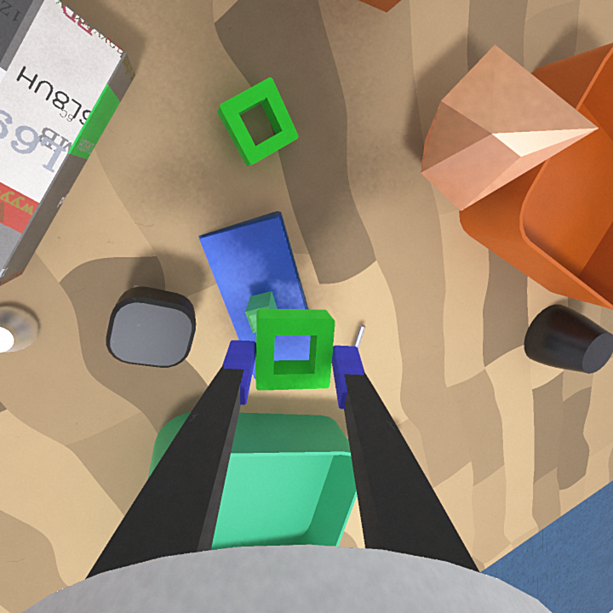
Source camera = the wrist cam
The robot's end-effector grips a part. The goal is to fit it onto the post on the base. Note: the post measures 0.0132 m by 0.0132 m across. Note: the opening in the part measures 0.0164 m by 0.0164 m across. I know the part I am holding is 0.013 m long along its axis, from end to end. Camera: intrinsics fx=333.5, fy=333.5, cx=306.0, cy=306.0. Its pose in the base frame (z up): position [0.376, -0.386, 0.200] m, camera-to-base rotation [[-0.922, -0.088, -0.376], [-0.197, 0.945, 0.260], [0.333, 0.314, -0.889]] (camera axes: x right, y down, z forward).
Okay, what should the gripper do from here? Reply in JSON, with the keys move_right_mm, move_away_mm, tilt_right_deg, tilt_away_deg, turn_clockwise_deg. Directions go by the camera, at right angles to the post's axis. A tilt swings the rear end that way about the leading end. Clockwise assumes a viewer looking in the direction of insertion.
{"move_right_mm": -15.9, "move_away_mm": 10.2, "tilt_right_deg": -6, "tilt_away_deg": 10, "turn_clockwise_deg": -19}
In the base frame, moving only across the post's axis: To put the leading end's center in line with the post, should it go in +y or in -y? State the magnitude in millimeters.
10.8 mm +y
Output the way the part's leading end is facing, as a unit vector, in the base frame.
[-0.19, 0.03, -0.98]
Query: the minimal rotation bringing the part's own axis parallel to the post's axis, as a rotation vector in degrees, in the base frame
[-10, 6, 2]
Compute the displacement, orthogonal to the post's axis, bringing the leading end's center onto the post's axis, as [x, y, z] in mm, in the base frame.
[14.3, 10.8, -6.0]
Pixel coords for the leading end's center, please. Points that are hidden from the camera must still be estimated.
(291, 342)
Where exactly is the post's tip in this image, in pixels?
(260, 321)
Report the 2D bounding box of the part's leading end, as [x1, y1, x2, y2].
[255, 308, 327, 375]
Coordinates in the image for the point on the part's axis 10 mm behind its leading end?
(294, 351)
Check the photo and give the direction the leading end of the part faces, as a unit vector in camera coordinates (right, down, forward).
[-0.16, -0.26, 0.95]
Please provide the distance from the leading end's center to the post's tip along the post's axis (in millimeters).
35.5
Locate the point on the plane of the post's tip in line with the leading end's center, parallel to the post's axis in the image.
(292, 308)
